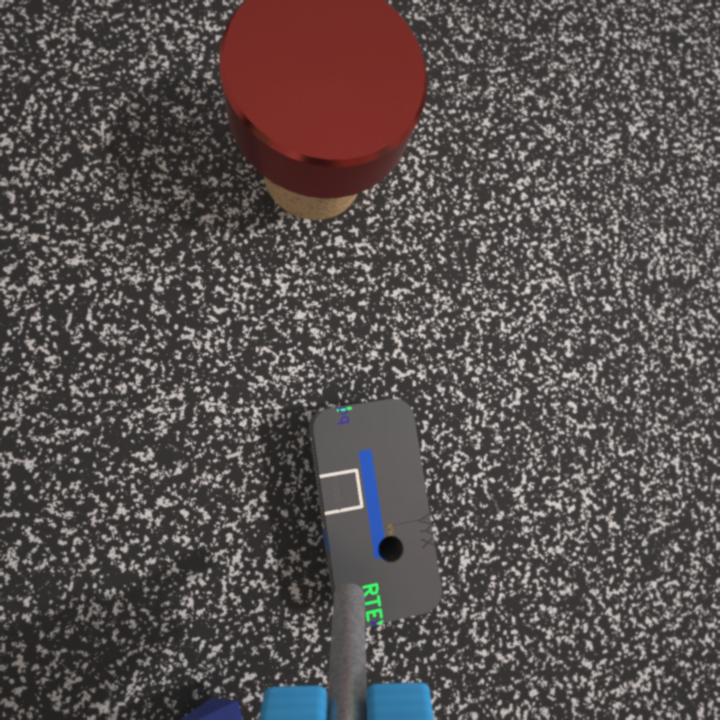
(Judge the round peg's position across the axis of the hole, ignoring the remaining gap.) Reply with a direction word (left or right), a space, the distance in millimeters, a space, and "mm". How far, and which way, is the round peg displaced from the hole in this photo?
left 13.1 mm
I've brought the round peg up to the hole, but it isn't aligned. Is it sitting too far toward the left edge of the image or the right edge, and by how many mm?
The left edge, 13.1 mm
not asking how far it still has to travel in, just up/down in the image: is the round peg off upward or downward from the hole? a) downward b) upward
a
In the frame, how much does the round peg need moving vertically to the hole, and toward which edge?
1.9 mm, toward the top edge
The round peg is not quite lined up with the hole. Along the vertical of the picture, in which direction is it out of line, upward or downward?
Downward
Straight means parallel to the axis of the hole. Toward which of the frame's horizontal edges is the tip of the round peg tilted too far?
Toward the top edge
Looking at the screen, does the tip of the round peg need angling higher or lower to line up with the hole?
Lower
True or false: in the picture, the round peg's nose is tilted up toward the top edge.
True
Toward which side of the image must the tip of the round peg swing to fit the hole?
Left
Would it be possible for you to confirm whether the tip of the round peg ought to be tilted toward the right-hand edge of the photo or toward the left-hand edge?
It ought to be tilted toward the left-hand edge.
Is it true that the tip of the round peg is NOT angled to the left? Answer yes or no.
yes
